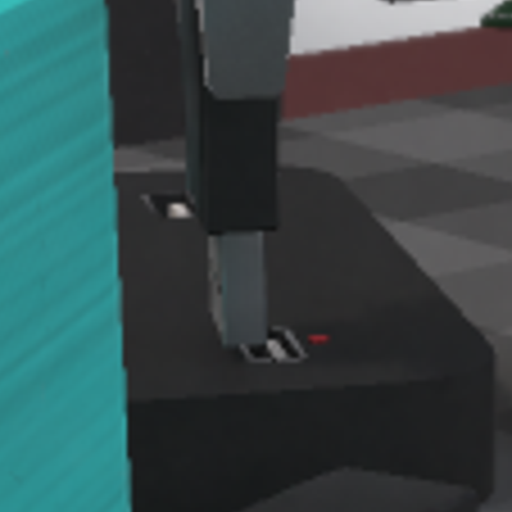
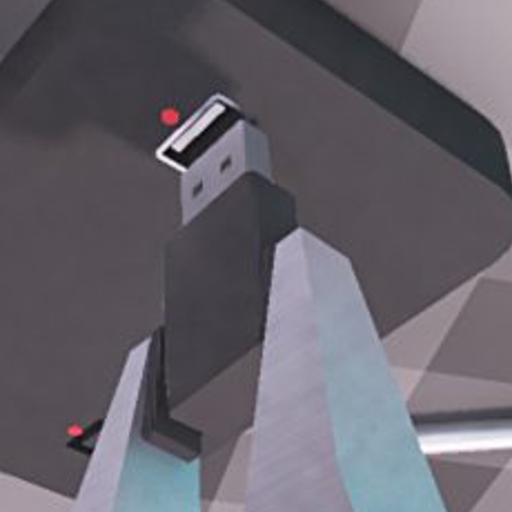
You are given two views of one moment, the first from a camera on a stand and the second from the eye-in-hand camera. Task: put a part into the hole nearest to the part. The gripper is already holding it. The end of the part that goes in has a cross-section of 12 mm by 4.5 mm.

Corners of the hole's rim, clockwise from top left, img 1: (236, 331), (281, 328), (301, 358), (255, 361)
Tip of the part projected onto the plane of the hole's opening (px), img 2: (223, 144)
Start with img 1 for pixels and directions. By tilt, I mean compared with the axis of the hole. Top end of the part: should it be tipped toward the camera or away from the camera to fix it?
away
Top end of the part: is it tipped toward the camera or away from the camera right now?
toward
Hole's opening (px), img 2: (202, 135)
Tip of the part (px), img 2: (223, 155)
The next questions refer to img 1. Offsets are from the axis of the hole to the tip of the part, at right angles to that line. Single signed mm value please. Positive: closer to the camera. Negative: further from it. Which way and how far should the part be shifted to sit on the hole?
-0.9
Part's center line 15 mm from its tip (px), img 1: (232, 179)
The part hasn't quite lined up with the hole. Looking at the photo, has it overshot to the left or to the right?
It has overshot to the left.
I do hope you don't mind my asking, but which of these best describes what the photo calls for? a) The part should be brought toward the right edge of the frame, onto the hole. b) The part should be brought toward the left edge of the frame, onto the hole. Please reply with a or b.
a
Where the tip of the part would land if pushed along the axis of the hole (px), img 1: (239, 347)
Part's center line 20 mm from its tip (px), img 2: (231, 267)
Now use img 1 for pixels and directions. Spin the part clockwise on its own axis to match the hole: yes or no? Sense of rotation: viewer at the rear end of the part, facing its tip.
No
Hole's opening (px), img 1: (268, 344)
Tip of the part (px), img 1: (239, 328)
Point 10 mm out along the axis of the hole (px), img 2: (200, 190)
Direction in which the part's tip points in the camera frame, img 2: [-0.05, -0.73, 0.68]
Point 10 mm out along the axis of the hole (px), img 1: (265, 245)
